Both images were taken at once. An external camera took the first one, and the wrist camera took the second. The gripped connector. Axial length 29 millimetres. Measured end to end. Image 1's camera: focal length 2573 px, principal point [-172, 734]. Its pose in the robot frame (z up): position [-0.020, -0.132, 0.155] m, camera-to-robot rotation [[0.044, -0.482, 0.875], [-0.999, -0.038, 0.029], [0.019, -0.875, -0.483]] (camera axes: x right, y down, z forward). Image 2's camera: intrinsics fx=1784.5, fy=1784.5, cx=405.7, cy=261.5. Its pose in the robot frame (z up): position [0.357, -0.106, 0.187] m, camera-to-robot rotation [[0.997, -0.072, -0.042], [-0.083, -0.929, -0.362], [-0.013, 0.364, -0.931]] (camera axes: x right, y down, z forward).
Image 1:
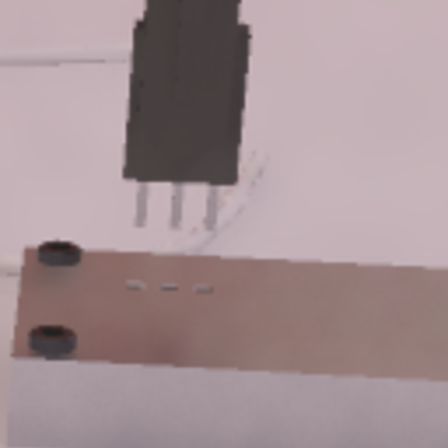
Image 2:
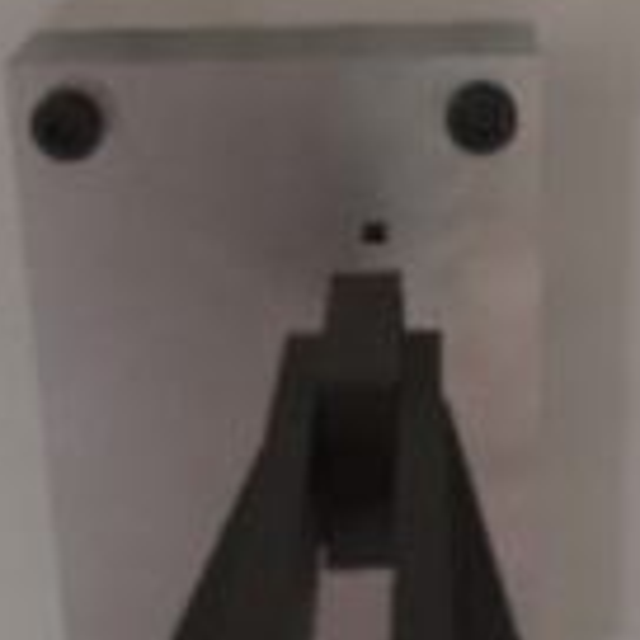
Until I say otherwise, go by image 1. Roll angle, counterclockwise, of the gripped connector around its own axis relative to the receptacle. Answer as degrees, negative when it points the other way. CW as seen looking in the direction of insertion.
0.0
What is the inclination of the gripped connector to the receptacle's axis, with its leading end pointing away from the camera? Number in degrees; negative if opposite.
0.0
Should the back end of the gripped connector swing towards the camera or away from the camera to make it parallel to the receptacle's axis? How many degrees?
0.0°
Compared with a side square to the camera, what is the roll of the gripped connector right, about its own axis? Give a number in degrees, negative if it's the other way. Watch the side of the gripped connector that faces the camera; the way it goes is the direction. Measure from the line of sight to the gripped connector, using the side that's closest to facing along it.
2.3
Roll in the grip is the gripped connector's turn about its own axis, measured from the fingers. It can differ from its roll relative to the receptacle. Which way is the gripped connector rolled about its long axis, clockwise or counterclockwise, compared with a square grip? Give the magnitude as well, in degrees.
0.0°
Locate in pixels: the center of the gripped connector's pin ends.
[174, 228]
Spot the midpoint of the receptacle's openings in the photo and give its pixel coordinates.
[169, 287]
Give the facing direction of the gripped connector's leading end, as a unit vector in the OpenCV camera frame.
[-0.02, 0.88, 0.48]
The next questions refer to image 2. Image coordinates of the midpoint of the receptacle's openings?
[375, 285]
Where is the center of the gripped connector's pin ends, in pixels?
[372, 323]
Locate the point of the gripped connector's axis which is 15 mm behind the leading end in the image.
[367, 395]
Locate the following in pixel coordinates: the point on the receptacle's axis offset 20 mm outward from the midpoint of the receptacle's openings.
[368, 375]
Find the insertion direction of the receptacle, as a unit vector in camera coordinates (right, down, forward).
[0.01, -0.36, 0.93]
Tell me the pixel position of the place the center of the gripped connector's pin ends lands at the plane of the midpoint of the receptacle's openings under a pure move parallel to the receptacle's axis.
[375, 285]
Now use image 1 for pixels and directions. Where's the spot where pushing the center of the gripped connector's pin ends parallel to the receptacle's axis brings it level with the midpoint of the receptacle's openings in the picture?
[169, 287]
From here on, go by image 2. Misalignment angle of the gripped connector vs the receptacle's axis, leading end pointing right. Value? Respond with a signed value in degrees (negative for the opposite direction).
0.0
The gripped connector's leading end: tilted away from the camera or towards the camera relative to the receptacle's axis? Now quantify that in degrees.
0.0°
